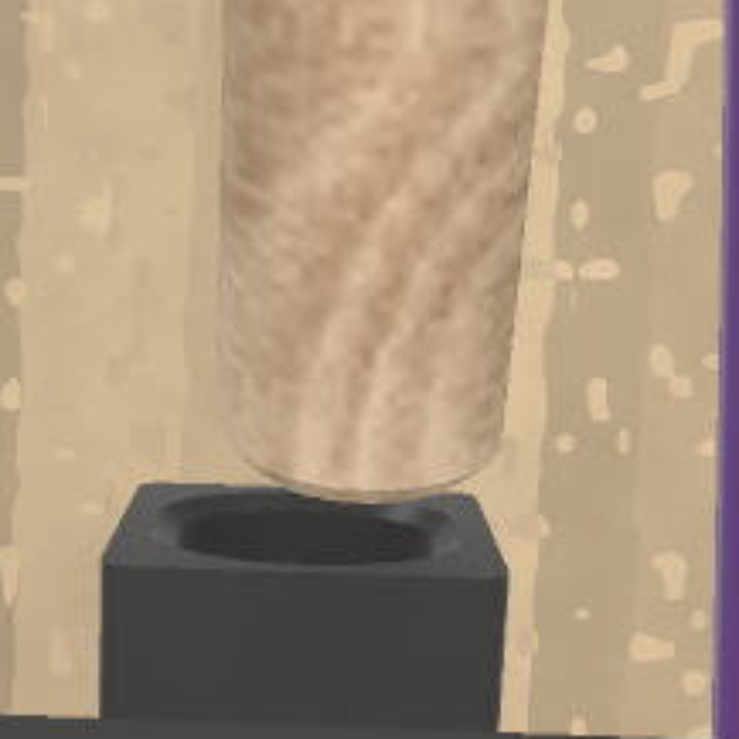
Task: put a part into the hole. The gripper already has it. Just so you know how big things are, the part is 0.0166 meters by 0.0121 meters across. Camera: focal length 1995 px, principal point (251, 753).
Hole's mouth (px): (305, 525)
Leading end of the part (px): (354, 432)
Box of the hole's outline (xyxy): [170, 494, 441, 560]
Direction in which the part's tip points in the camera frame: [-0.03, 0.84, 0.55]
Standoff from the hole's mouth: 6.2 mm
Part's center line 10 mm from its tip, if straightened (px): (364, 199)
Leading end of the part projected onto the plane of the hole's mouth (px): (348, 569)

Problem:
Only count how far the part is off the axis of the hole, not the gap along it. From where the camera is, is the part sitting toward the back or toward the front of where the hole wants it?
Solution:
front

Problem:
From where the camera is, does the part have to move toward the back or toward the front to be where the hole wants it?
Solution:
back

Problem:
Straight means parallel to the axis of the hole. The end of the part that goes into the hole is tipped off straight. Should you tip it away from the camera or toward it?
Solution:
toward

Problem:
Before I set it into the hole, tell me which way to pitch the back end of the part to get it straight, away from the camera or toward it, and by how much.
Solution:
Away from the camera by 16.1°

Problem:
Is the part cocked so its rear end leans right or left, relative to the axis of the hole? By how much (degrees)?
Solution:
0.8° right

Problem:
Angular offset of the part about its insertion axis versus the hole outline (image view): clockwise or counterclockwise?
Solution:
counterclockwise

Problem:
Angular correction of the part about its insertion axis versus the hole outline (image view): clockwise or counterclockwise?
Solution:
clockwise
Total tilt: 16.1°
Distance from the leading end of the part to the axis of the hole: 10.9 mm
